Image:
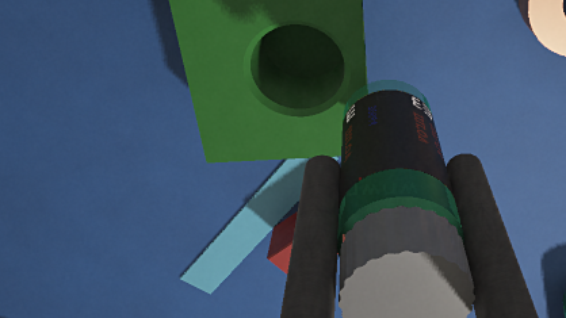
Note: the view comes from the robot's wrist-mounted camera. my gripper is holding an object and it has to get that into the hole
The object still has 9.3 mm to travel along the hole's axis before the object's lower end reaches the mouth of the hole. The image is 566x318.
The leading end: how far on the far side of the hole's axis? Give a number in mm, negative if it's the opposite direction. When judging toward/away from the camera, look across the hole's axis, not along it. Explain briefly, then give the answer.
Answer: Leading end at (386, 115), hole at (297, 70)
Gap along the axis ≈ 9.3 mm
Pushed straight in, it lands at (385, 100)
Its miss has a component of 23.9 px further from the camera
Scale that way ≈ 2.57 px/mm
Offset = 23.9 / 2.57 = 9.3 mm
So: +9.3
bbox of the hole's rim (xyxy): [249, 26, 344, 111]
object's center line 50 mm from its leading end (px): (399, 229)
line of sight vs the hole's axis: 28°
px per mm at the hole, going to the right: 3.0
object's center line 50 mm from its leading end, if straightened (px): (397, 228)
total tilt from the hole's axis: 1°
